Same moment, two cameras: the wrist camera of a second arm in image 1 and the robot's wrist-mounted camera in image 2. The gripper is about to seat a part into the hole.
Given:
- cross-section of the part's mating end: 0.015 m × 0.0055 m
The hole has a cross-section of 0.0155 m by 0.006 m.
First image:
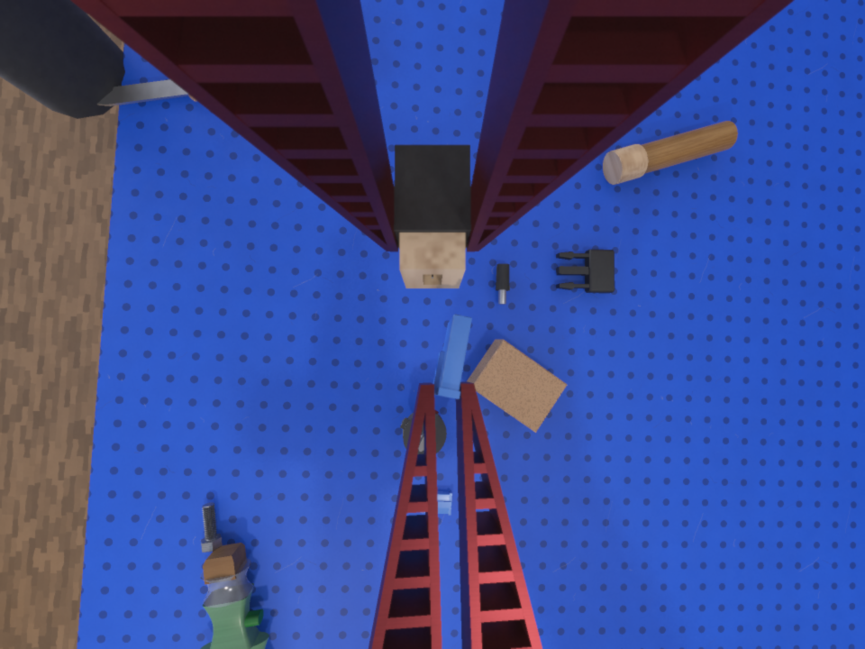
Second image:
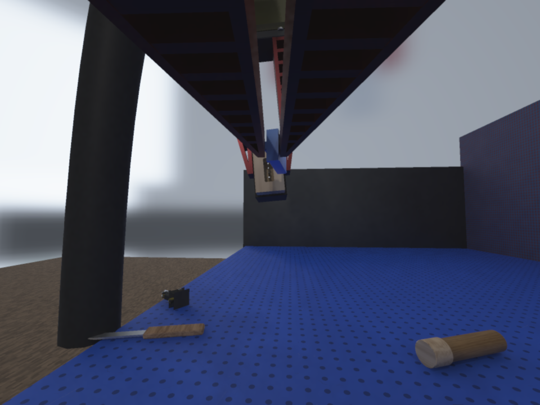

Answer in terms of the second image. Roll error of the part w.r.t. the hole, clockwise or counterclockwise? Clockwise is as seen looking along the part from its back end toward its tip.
Clockwise
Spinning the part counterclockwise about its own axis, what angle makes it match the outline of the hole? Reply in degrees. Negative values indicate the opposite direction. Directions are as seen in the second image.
+4
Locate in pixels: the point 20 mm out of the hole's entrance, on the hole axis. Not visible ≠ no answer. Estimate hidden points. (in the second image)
(266, 160)
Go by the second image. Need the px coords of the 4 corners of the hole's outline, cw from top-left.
(262, 158), (272, 157), (274, 181), (264, 182)
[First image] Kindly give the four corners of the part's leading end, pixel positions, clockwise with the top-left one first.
(454, 313), (472, 317), (464, 326), (447, 322)
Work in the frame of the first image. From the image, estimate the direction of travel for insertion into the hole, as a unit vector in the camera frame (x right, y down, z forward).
[0.00, -0.99, 0.10]
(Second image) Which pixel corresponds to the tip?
(281, 161)
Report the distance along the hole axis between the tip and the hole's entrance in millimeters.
12.7 mm
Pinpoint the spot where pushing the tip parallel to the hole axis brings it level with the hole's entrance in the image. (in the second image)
(281, 167)
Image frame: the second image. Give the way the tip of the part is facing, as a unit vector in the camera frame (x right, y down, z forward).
[0.24, 0.20, 0.95]
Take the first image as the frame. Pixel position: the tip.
(459, 320)
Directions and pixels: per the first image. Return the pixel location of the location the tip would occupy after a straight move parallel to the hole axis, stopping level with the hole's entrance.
(459, 279)
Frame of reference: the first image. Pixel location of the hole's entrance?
(432, 279)
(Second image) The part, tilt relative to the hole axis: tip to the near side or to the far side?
Near side
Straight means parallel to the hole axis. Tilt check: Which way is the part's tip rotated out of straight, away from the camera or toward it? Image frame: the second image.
The tip is rotated 5° toward the camera.
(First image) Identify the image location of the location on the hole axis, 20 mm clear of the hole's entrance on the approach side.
(432, 343)
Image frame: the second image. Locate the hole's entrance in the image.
(268, 169)
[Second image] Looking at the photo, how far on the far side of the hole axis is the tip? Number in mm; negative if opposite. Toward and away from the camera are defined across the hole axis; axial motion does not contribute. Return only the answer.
+0.6
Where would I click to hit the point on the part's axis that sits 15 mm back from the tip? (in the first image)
(450, 368)
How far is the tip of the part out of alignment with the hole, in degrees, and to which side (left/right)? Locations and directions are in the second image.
11 degrees, right
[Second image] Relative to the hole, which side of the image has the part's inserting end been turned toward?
Right
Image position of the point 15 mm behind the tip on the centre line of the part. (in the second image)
(276, 151)
